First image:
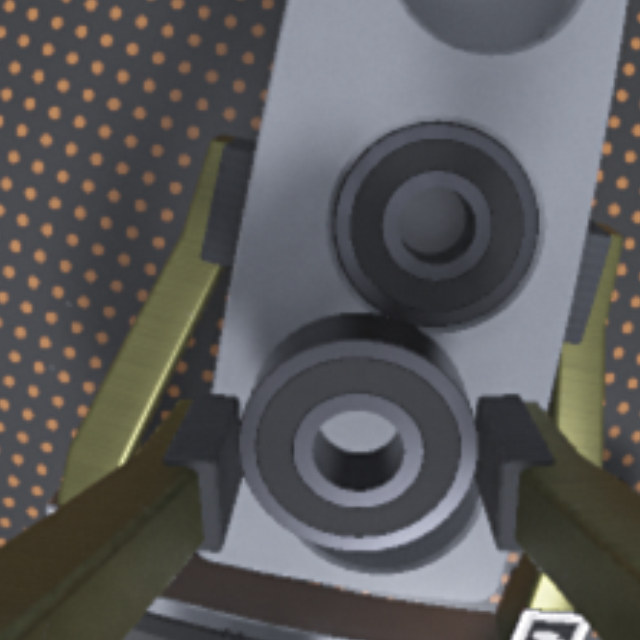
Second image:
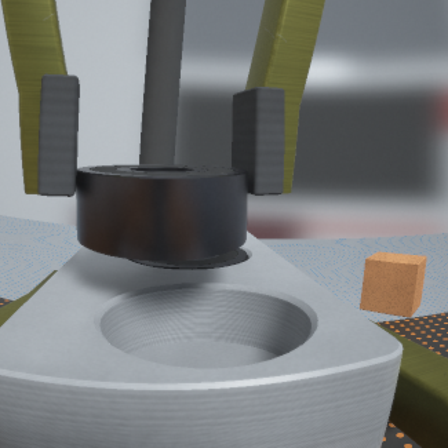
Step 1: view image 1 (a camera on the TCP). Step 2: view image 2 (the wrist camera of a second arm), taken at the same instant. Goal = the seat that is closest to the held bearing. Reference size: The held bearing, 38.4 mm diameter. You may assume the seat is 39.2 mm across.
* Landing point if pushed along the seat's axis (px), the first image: (359, 394)
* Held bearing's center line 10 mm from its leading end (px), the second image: (161, 193)
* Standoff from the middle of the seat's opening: 12.1 mm
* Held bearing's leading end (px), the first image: (359, 415)
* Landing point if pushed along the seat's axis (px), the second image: (162, 285)
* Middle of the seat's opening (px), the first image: (382, 487)

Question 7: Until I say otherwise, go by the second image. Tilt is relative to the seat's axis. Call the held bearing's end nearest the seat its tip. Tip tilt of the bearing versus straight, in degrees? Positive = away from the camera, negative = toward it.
+3.4°
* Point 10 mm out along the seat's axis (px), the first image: (384, 509)
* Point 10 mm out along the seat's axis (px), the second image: (206, 265)
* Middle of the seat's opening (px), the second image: (206, 314)

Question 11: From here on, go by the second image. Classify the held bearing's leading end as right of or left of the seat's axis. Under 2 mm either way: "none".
Left

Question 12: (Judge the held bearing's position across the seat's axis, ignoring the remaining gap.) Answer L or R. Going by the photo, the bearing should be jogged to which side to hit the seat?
R
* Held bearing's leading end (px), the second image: (161, 236)
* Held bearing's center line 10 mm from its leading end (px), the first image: (358, 438)

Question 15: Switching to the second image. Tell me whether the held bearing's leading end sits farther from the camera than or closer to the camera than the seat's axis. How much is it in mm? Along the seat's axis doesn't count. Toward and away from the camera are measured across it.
18.2 mm farther

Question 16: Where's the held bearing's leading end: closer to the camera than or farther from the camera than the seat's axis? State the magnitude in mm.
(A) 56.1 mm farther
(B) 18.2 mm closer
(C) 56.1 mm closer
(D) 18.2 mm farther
D

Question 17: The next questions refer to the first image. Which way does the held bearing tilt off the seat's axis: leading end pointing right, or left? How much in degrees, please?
0.9° right

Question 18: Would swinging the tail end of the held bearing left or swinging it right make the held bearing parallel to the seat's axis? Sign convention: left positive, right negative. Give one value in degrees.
-0.9
